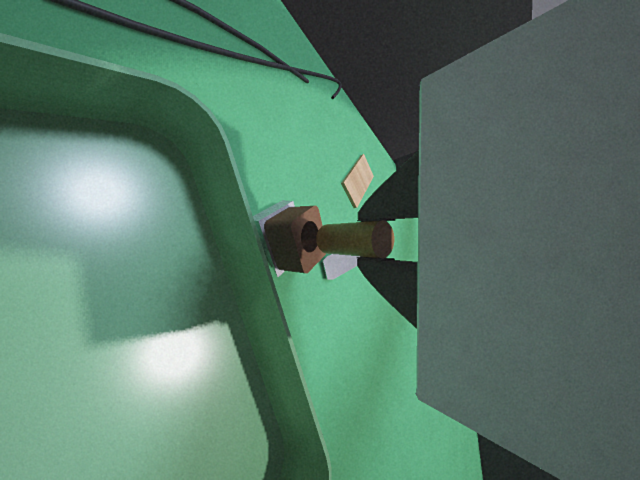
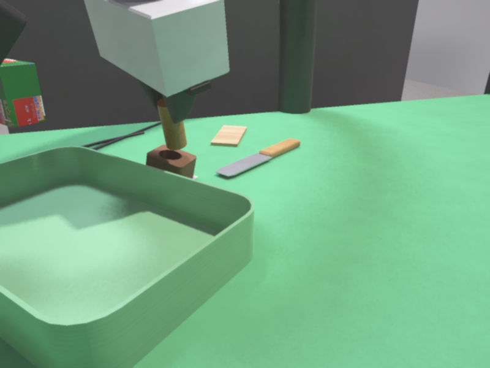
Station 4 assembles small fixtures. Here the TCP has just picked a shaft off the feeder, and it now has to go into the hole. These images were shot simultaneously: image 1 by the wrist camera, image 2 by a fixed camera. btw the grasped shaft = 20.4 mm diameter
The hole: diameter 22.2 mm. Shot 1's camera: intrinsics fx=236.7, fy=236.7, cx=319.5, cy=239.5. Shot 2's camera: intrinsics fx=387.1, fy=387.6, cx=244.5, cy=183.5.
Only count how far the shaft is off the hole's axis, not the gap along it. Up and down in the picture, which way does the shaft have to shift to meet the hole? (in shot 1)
Up
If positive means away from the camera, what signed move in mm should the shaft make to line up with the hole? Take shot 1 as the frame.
-4.9 mm
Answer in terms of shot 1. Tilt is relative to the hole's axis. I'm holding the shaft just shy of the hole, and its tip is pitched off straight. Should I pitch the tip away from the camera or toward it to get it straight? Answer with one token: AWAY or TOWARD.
TOWARD
